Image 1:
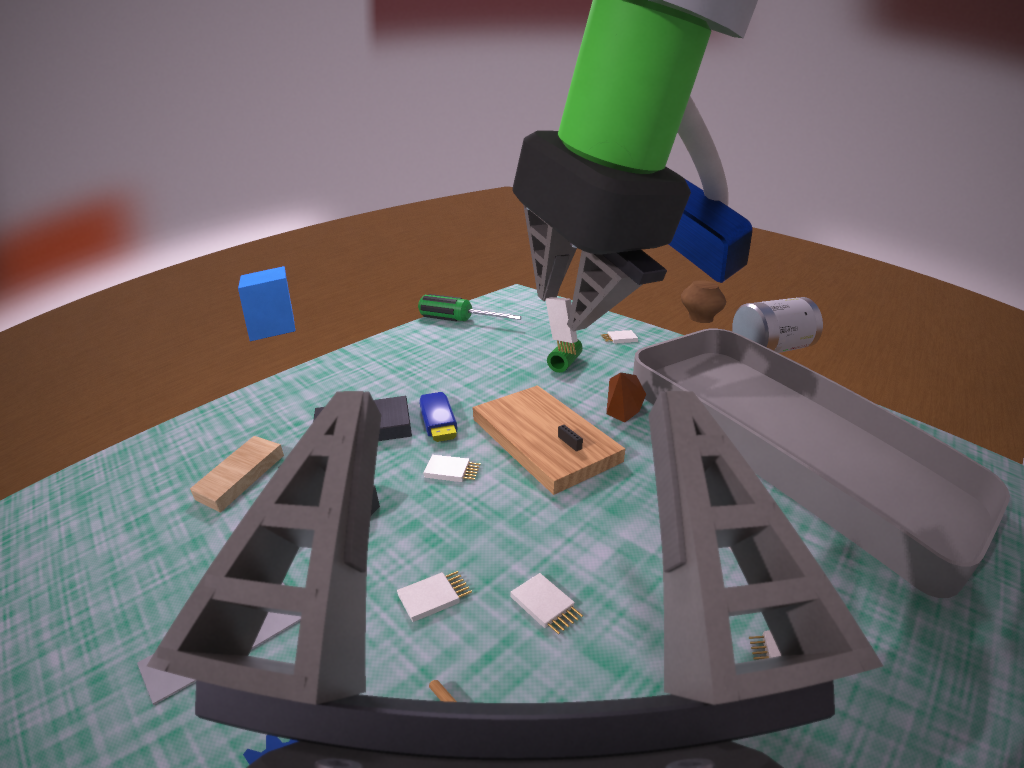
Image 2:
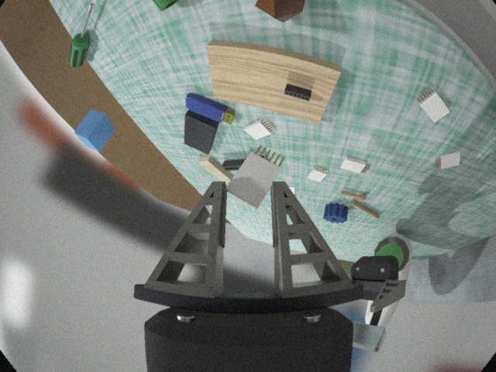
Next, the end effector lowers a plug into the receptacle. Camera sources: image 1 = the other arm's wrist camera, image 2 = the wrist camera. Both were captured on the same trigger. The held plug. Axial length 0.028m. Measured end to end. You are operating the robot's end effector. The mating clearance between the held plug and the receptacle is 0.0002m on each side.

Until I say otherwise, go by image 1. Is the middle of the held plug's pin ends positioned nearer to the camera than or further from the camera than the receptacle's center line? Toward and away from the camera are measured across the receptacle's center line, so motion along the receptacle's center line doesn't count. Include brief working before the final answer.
Image 1: tip at (567, 352), receptacle at (570, 431)
Image 2: tip at (272, 151), receptacle at (297, 95)
Let g be the gap along the axis, d the offset away from image 1's camera, and s the offset to the right in image 1
s ≈ -3.5 mm
In image 1 it looks 40.0 mm out along the axis: 0.82 g + 0.57 d = 40.0
In image 2 it looks 28.7 mm out along the axis: 0.6 g - 0.51 d - 0.62 s = 28.7
Solving: g = 46.7 mm, d = 3.0 mm
Final answer: Further

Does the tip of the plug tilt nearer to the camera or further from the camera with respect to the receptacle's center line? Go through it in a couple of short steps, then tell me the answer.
If it were straight, the plug would be seen about 64° from end-on
It's seen about 73° from end-on
Its tail end leans 73 - 64 = 9° further from the camera, so its tip points nearer to the camera
Final answer: Nearer

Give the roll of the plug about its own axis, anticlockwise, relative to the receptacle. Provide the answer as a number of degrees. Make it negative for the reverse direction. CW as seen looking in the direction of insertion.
1
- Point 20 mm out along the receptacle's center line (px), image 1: (571, 400)
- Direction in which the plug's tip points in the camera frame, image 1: [0.19, 0.93, 0.33]
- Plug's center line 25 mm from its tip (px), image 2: (244, 193)
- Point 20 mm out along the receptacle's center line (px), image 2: (291, 116)
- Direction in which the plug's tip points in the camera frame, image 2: [0.53, -0.79, 0.32]
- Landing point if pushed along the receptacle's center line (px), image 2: (290, 94)
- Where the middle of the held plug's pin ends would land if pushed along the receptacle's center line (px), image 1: (564, 428)

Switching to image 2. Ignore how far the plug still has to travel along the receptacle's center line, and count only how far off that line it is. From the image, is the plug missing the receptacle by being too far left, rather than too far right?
Yes

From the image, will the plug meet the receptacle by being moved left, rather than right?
No

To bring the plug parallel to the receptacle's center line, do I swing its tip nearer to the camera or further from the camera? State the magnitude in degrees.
Further, 4°

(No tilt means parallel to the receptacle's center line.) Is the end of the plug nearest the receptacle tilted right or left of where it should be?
right

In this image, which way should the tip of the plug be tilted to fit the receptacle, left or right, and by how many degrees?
Left, 13 degrees
